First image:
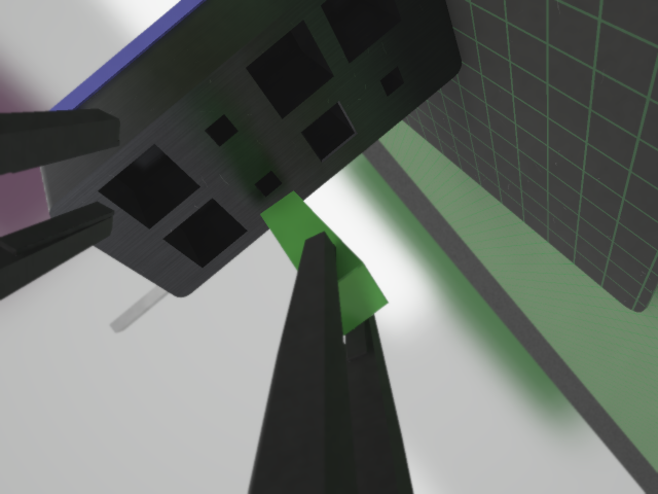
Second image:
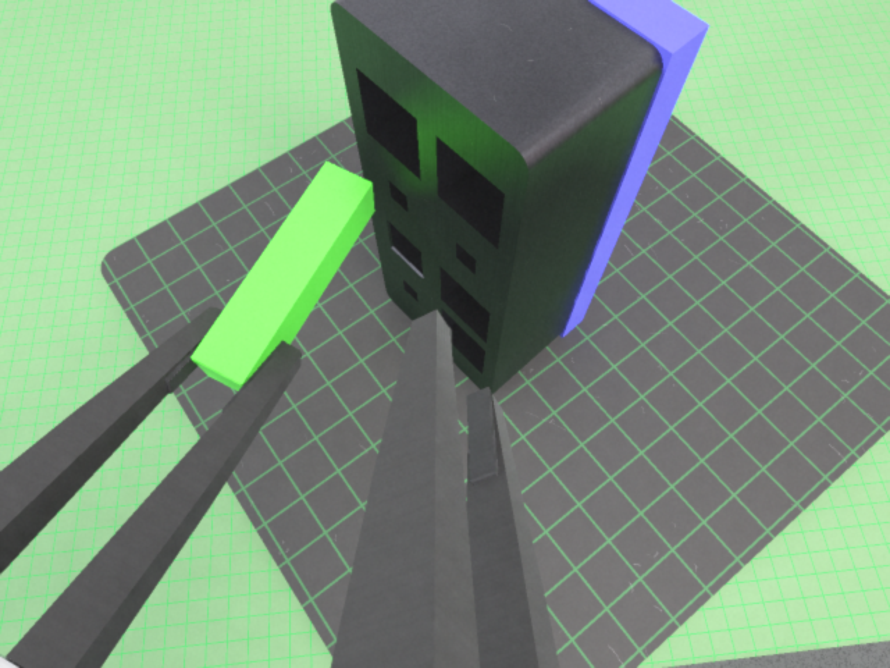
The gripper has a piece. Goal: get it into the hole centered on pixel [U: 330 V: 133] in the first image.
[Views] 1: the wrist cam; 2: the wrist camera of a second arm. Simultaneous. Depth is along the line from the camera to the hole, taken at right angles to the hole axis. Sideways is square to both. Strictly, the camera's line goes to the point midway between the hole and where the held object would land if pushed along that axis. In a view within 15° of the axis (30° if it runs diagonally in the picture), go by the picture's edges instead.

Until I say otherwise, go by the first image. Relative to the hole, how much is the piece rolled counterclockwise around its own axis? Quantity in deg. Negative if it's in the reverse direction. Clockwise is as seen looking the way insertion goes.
-6

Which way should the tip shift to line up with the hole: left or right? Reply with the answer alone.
Right

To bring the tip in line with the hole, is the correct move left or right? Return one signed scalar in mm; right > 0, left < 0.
+42.3

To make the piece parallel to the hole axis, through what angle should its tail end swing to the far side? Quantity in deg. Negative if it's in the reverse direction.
+21

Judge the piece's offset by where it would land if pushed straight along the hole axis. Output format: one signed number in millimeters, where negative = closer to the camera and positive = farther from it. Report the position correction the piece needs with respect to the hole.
-11.5
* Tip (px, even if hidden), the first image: [287, 217]
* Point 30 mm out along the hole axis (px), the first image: [363, 164]
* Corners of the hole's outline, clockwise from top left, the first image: [302, 132], [338, 103], [355, 133], [322, 160]
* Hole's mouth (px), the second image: [405, 249]
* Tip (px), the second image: [351, 186]
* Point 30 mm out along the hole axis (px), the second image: [352, 289]
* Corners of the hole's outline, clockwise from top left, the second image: [387, 221], [419, 251], [422, 276], [391, 247]
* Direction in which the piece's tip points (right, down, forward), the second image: [0.45, -0.83, 0.33]
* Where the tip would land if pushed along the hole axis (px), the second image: [374, 170]
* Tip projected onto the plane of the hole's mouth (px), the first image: [277, 204]

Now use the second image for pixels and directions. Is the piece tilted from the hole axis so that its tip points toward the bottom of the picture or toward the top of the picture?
Up
